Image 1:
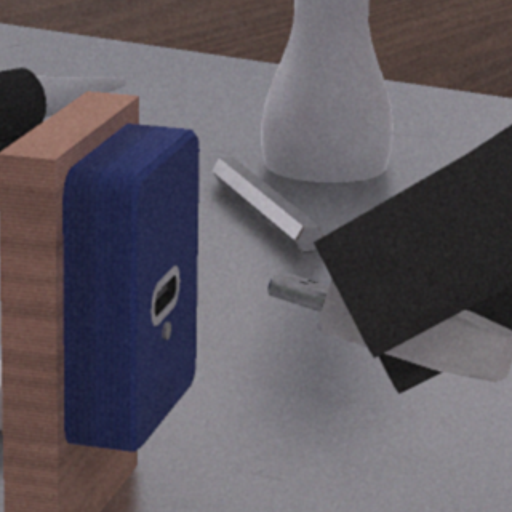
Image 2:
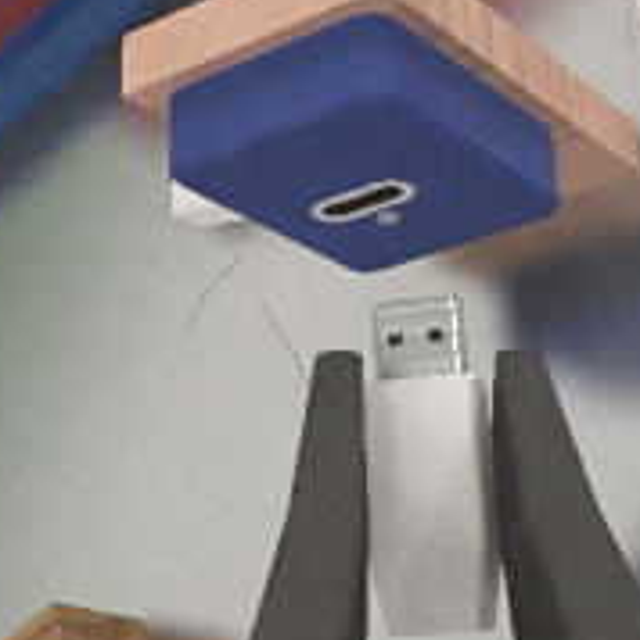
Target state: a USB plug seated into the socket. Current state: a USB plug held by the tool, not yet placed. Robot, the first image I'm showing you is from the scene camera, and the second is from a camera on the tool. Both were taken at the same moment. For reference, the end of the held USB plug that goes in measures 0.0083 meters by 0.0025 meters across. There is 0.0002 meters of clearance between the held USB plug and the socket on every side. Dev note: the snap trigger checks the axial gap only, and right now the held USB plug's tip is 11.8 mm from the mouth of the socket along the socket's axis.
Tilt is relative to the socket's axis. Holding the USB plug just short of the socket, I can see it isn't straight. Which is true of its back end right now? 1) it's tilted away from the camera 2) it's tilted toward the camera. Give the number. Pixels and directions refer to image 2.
1
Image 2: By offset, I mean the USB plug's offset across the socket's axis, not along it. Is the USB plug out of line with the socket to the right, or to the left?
right
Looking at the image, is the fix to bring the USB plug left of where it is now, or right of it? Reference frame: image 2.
The fix is to bring it left.
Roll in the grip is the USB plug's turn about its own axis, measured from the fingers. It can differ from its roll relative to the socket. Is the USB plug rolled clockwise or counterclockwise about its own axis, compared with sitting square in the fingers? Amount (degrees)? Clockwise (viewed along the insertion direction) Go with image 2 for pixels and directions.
counterclockwise, 19.2°
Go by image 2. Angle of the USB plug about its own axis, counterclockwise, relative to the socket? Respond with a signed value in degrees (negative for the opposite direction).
-15.9
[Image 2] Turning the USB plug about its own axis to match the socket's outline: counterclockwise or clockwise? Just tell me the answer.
counterclockwise
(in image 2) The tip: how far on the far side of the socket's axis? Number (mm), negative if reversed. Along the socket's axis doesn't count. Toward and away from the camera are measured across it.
-4
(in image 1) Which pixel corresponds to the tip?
(278,284)
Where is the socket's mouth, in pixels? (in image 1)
(165,295)
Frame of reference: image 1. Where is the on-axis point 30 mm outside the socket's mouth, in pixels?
(425,324)
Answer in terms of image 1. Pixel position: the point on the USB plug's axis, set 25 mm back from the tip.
(484,350)
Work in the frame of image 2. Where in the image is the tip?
(416,301)
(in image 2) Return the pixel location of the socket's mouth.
(362,201)
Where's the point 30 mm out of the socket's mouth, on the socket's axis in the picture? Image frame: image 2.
(384,522)
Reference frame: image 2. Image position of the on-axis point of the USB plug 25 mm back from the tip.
(439,599)
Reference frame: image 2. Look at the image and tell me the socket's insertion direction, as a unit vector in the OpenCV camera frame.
[-0.06, -0.86, 0.51]
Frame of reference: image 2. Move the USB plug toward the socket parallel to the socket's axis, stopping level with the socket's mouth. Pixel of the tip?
(406,181)
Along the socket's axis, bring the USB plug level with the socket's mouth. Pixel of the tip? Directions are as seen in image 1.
(179,273)
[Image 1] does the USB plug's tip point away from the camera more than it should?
yes
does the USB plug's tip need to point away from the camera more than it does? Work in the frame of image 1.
no
